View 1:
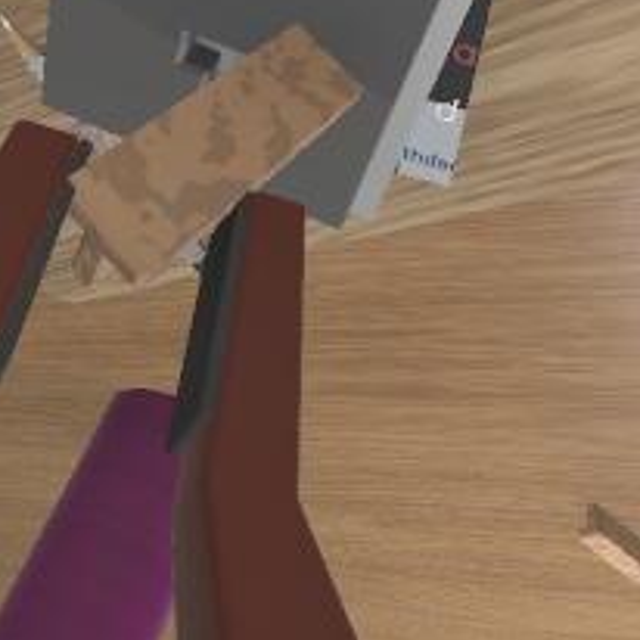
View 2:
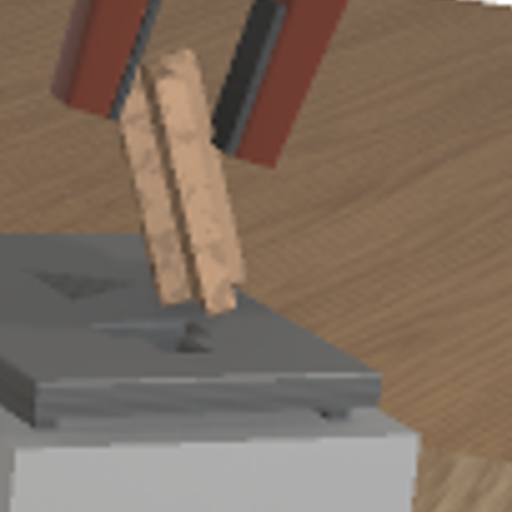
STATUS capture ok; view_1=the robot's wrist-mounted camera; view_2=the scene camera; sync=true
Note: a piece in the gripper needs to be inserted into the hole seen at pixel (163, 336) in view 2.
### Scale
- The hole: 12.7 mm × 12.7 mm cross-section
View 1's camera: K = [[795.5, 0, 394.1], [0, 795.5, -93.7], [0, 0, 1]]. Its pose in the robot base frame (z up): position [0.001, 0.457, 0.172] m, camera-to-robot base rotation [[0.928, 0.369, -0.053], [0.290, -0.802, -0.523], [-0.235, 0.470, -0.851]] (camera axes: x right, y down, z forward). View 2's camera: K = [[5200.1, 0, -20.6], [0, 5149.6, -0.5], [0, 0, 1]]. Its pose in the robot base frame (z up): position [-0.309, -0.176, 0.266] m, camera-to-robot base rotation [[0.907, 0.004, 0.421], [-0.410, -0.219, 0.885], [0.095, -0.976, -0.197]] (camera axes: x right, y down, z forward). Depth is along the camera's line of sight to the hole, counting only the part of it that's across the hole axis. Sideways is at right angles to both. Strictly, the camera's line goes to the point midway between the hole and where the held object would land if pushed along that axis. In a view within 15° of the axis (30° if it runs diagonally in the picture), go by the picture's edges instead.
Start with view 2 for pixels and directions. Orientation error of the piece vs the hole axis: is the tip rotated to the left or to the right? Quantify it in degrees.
18° right

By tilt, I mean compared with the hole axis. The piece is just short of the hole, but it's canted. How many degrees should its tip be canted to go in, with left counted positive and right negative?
+18°

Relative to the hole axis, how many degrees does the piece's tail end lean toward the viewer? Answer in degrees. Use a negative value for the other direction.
10

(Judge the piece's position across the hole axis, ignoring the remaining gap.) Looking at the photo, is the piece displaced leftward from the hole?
No

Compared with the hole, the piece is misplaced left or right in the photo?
Right

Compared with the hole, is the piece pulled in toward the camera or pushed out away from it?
Pushed out

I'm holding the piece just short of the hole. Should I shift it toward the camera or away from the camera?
I should shift it toward the camera.
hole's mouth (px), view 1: [224, 88]
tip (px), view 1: [316, 79]
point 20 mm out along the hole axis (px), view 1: [147, 209]
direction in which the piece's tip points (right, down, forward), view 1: [0.54, -0.32, 0.78]
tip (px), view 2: [211, 302]
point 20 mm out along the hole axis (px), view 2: [180, 182]
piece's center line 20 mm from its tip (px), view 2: [178, 160]
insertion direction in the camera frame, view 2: [-0.10, 0.98, 0.20]
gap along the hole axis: 1.6 mm
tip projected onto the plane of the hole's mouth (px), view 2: [209, 314]
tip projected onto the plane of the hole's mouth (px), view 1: [320, 70]

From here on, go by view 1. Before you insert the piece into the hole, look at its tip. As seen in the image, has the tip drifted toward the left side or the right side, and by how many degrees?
The right side, 20 degrees

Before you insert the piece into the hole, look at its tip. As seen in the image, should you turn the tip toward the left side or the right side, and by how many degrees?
The left side, 20 degrees

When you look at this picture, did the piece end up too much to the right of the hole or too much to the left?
right

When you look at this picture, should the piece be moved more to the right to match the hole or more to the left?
left
